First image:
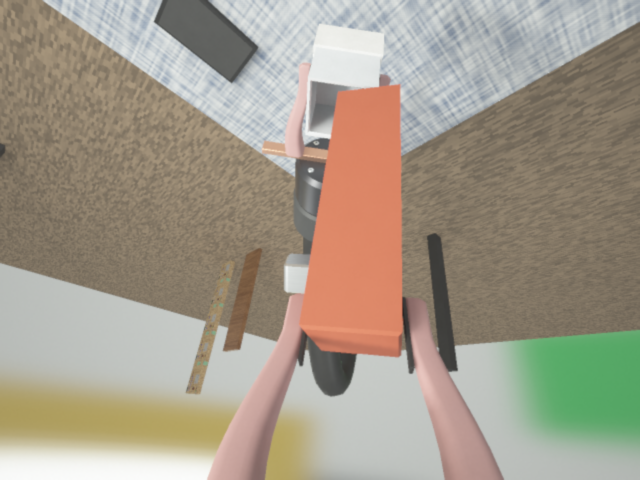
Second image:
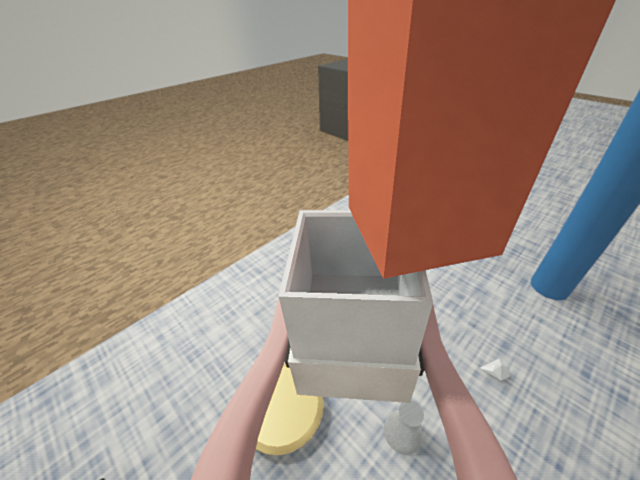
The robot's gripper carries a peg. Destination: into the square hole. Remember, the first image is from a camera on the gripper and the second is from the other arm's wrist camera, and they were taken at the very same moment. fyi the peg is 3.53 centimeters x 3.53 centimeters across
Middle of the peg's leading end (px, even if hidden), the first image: (370, 113)
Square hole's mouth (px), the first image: (338, 113)
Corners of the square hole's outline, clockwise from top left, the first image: (311, 81), (373, 91), (361, 140), (309, 132)
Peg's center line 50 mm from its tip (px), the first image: (366, 172)
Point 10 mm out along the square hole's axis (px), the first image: (337, 123)
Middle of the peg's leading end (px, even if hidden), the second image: (415, 231)
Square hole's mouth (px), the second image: (354, 247)
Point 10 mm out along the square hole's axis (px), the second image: (354, 222)
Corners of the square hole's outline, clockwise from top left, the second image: (305, 214), (405, 214), (422, 294), (288, 289)
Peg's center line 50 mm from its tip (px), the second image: (448, 52)
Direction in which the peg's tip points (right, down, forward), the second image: [0.06, 0.76, 0.65]
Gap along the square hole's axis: 2.6 mm
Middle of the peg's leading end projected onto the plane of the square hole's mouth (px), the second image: (414, 237)
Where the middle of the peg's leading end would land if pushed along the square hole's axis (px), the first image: (370, 110)
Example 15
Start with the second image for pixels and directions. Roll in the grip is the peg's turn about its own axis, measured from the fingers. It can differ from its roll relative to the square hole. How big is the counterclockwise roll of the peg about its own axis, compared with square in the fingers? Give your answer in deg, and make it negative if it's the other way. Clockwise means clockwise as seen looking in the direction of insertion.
7
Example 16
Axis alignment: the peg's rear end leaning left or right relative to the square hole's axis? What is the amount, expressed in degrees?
0°
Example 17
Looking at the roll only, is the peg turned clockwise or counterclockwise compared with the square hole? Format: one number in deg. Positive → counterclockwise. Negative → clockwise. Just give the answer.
17
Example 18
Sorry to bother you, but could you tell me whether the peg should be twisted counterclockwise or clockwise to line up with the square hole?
Clockwise
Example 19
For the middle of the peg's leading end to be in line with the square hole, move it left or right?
Left
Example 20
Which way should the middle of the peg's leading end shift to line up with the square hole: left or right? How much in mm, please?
Left, 18.9 mm
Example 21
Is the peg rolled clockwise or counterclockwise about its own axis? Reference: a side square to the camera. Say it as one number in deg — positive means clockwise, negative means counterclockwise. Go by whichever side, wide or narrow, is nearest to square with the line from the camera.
-31
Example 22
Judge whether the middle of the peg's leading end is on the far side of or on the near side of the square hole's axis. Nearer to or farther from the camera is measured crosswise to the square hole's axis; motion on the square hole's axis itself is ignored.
Far side
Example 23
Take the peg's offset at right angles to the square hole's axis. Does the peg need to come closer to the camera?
Yes.
